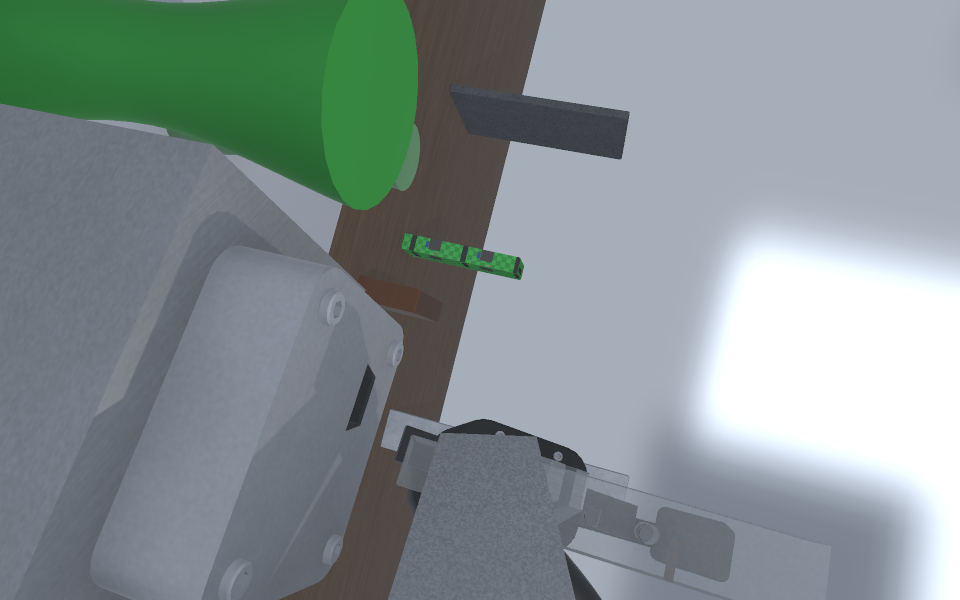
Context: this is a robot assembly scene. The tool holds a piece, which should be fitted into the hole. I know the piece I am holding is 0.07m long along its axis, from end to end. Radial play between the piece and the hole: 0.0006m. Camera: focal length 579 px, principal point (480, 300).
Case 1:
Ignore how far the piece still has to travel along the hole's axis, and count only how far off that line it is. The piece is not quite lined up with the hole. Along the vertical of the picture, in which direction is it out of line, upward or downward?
Downward

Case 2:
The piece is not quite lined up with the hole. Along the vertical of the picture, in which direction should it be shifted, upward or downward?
Upward

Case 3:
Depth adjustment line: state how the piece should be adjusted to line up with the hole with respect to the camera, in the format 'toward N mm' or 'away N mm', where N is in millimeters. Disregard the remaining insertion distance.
toward 10.2 mm

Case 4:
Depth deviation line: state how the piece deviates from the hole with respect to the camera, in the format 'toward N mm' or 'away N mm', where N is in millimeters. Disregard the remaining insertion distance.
away 10.2 mm

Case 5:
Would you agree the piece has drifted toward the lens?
No
